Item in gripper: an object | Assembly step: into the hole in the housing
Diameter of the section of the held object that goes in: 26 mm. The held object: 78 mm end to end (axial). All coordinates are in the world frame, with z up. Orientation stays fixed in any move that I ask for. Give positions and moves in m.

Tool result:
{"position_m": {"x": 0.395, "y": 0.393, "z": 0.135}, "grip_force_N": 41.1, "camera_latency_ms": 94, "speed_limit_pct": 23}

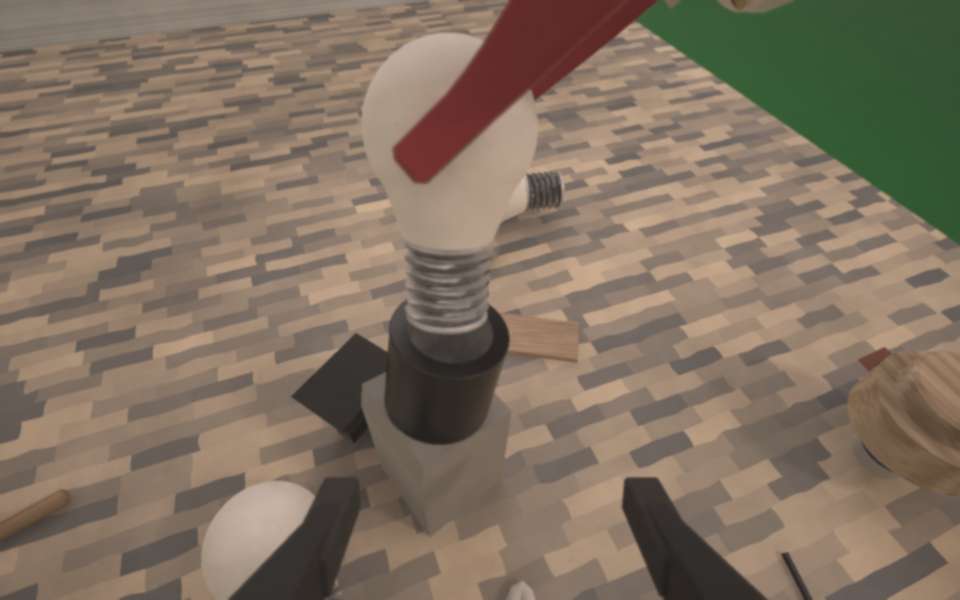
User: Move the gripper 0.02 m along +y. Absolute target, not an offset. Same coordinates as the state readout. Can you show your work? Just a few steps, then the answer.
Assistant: Now at {"x": 0.395, "y": 0.393, "z": 0.135}
Move by {"x": 0.000, "y": 0.020, "z": 0.000}
x: 0.395 + 0.000 = 0.395
y: 0.393 + 0.020 = 0.413
z: 0.135 + 0.000 = 0.135
Answer: {"x": 0.395, "y": 0.413, "z": 0.135}
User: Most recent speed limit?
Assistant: 23%
